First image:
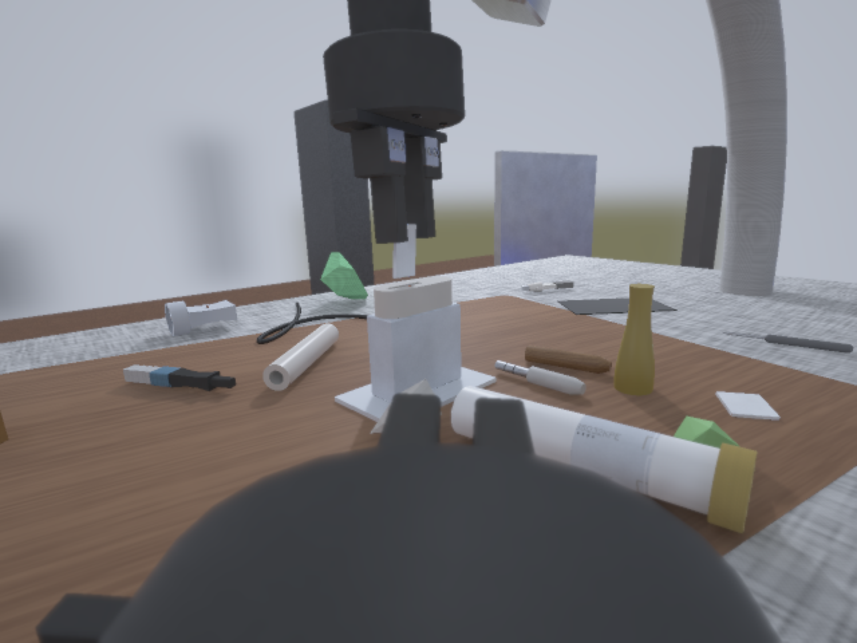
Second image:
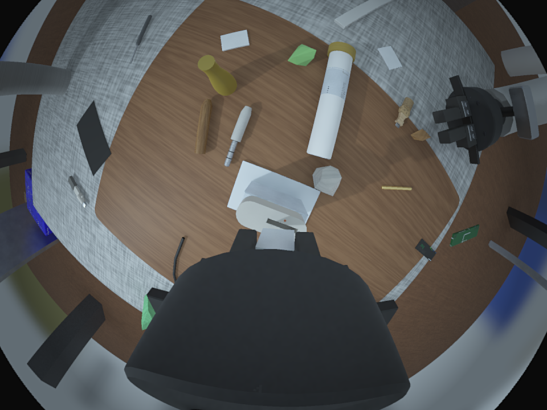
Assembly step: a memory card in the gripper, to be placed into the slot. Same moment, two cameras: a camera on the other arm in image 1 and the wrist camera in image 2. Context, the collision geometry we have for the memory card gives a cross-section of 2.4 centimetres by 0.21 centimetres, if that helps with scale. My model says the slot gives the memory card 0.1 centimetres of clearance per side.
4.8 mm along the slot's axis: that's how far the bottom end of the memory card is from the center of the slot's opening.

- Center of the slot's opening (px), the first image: (404, 285)
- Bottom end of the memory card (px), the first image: (404, 276)
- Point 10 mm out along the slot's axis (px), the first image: (403, 269)
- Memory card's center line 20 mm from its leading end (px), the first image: (404, 244)
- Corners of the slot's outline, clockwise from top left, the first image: (385, 288), (417, 282), (422, 282), (390, 289)
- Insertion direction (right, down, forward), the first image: [0.02, 0.96, 0.26]
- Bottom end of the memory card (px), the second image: (278, 230)
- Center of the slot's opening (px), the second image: (282, 226)
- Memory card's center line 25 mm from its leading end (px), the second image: (275, 245)
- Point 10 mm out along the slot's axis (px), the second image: (282, 231)
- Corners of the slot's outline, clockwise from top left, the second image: (268, 218), (298, 229), (296, 233), (266, 222)
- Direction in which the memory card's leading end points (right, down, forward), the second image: [0.12, -0.26, 0.96]
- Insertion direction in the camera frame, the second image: [0.03, -0.29, 0.96]
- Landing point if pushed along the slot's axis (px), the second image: (278, 227)
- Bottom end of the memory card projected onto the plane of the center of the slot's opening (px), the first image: (404, 284)
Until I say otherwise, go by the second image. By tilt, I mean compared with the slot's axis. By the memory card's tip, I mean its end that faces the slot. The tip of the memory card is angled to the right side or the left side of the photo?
It is angled to the right side.
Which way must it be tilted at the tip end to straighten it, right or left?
left
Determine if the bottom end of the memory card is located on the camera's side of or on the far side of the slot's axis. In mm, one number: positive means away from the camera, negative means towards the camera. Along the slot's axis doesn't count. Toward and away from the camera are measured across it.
1.2
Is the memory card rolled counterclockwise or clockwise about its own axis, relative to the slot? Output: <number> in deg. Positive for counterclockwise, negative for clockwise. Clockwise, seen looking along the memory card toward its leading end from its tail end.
19.5
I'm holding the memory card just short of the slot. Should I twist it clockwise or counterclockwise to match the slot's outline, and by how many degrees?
Clockwise, 19.5 degrees.
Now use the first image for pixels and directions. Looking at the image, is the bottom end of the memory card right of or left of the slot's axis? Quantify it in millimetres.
Right, 0.2 mm
